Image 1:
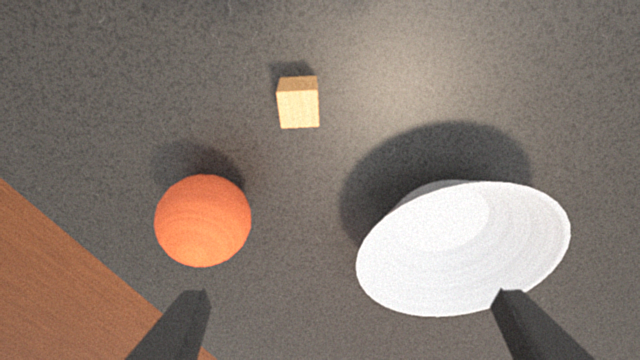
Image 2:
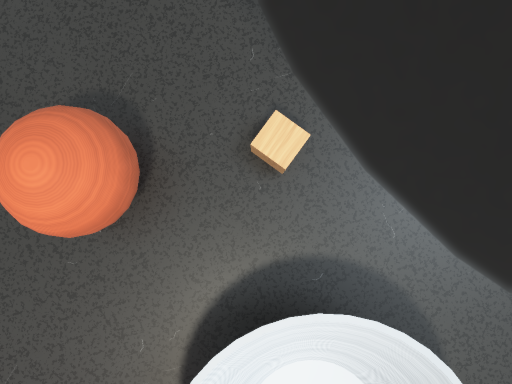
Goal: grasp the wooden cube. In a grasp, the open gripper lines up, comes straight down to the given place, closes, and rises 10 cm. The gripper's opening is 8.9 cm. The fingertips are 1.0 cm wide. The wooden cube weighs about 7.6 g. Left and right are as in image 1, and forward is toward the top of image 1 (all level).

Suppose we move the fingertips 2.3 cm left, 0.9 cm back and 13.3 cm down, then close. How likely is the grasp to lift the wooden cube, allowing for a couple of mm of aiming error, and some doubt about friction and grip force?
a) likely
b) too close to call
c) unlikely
b

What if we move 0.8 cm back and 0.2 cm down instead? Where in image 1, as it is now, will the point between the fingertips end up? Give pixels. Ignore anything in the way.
[349, 306]

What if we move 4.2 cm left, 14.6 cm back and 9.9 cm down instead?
[280, 290]
